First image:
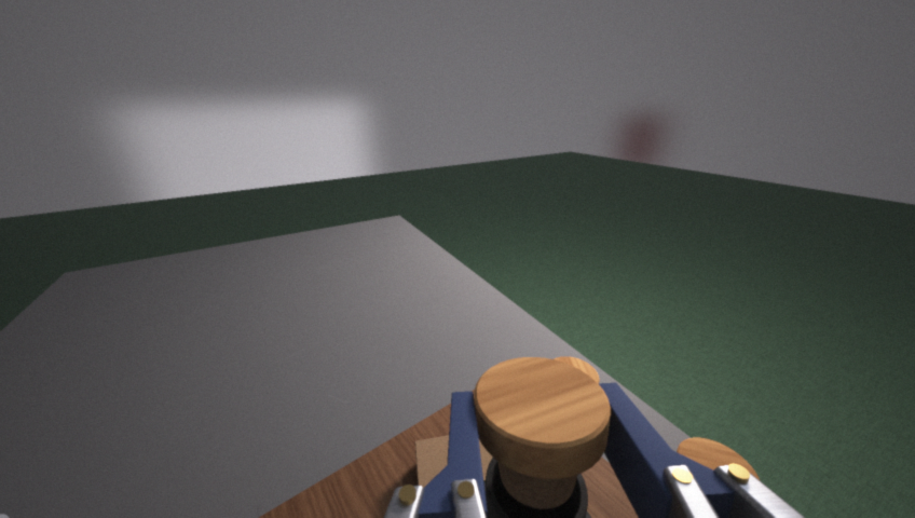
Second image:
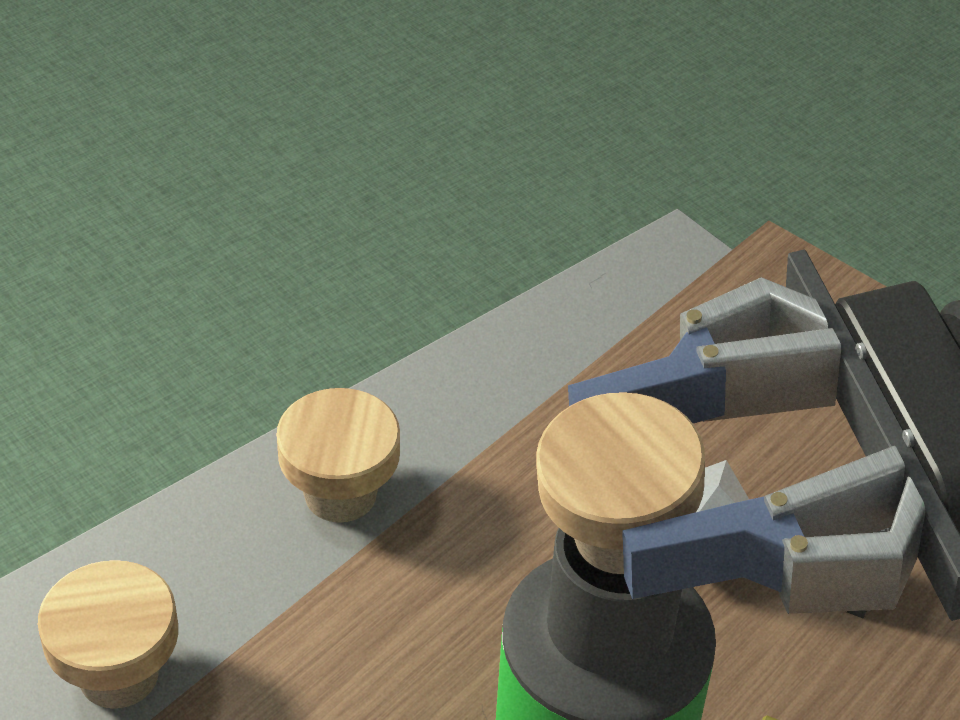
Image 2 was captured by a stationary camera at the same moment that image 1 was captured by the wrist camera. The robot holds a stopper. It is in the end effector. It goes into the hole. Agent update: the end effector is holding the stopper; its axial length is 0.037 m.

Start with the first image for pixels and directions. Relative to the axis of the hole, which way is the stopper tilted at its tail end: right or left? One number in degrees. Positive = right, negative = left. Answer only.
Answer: -3.0
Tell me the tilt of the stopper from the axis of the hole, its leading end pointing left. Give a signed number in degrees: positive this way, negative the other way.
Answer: -3.0
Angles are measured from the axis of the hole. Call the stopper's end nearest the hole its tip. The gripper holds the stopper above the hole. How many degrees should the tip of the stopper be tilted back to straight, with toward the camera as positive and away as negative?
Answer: -6.3°
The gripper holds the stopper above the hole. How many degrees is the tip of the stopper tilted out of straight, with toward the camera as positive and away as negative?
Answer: +6.3°
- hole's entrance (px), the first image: [535, 483]
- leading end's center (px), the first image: [536, 473]
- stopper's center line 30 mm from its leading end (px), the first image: [538, 409]
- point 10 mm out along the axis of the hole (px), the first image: [537, 466]
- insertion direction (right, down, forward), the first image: [0.02, 0.91, 0.42]
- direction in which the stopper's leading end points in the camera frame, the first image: [0.04, 0.95, 0.30]
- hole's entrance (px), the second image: [621, 547]
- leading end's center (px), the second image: [622, 534]
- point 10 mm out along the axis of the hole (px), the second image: [624, 525]
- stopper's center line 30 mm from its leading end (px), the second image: [620, 470]
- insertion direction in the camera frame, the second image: [-0.03, 0.70, 0.71]
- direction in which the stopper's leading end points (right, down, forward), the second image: [0.08, 0.67, 0.74]
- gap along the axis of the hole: 5.7 mm
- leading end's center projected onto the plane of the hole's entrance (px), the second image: [621, 547]
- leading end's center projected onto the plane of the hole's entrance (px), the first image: [535, 483]
